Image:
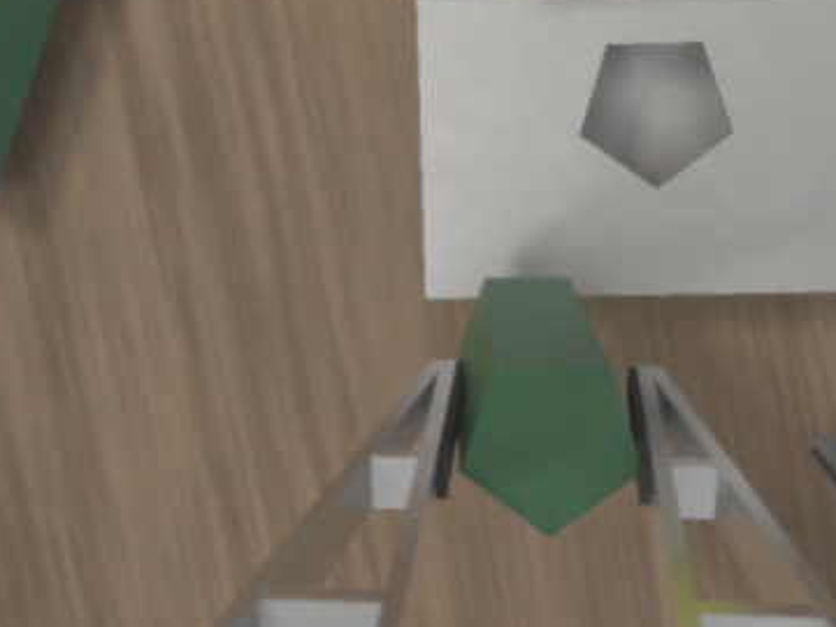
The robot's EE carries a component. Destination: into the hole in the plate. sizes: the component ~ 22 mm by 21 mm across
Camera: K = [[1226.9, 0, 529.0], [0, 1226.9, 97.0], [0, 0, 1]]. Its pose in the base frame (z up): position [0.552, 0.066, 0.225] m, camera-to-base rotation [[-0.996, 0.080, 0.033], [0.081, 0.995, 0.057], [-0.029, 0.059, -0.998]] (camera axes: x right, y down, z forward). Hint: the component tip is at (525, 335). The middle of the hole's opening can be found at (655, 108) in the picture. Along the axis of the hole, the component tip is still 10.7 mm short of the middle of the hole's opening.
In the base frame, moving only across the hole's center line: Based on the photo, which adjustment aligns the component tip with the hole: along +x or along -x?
-x

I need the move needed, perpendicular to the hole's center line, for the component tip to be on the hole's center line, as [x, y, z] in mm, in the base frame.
[-24.3, -33.9, 0.0]

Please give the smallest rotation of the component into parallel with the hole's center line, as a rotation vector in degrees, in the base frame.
[0, 5, 0]

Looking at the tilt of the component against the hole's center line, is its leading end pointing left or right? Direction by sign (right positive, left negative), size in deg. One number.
-5

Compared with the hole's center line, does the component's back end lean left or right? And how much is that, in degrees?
5° right

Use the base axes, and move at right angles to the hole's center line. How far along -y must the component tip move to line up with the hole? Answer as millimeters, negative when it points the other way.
33.9

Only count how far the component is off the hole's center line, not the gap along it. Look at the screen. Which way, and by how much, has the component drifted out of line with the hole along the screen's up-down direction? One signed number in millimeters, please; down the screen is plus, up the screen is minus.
+35.8 mm

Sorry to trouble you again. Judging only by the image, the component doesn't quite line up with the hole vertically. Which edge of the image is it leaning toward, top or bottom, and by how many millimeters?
Bottom, 35.8 mm

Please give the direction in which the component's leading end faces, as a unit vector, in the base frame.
[0.09, 0.00, -1.00]

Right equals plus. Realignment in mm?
21.4 mm

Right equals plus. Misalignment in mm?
-21.4 mm

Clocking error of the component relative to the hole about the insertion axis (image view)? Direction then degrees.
CW 3 deg

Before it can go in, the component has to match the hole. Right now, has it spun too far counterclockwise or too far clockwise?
clockwise

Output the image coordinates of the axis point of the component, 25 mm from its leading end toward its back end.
(536, 379)

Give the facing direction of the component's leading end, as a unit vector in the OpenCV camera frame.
[-0.06, -0.05, 1.00]

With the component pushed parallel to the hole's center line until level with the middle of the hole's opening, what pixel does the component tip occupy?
(527, 319)

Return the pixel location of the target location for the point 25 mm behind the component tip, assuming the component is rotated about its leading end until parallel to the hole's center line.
(520, 380)
